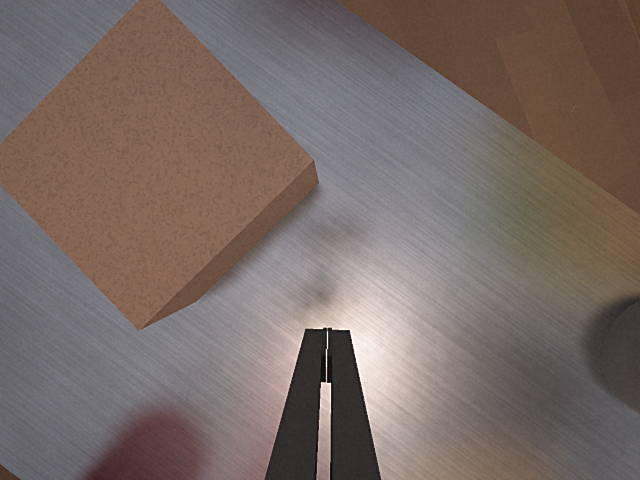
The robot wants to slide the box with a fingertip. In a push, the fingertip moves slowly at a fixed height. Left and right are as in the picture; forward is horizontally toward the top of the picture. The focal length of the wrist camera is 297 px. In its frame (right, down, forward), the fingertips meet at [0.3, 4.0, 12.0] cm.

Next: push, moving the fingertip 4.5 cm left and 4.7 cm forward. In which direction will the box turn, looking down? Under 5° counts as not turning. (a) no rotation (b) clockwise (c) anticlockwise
a

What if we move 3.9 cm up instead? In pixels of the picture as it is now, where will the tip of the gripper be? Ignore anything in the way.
[325, 390]

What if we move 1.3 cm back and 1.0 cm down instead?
[327, 360]

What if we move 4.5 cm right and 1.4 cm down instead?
[429, 330]

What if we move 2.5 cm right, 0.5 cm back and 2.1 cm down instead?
[380, 333]

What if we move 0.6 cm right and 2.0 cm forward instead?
[342, 289]
